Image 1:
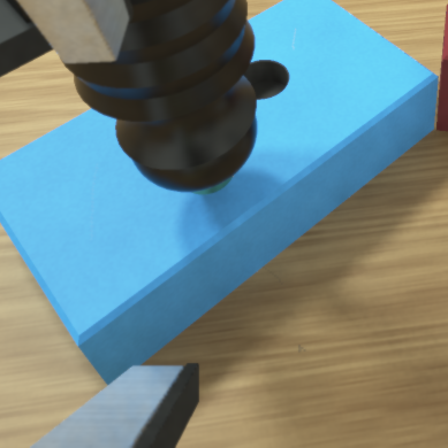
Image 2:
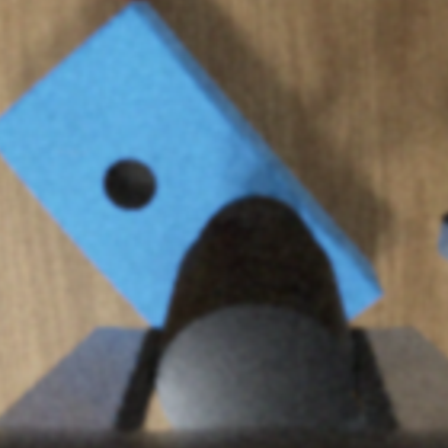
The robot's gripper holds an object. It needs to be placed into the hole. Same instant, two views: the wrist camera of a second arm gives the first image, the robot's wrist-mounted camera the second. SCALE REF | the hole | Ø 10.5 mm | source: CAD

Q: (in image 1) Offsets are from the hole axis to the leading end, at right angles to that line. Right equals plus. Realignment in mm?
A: 13 mm
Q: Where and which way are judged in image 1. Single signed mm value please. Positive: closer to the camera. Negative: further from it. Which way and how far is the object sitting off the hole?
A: 22
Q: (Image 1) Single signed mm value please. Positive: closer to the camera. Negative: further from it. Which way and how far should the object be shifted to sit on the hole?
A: -22
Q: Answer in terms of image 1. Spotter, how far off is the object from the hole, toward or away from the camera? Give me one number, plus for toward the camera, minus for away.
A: +22 mm
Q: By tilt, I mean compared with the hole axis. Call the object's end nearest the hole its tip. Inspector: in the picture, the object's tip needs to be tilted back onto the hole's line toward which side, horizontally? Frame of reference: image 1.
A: Left
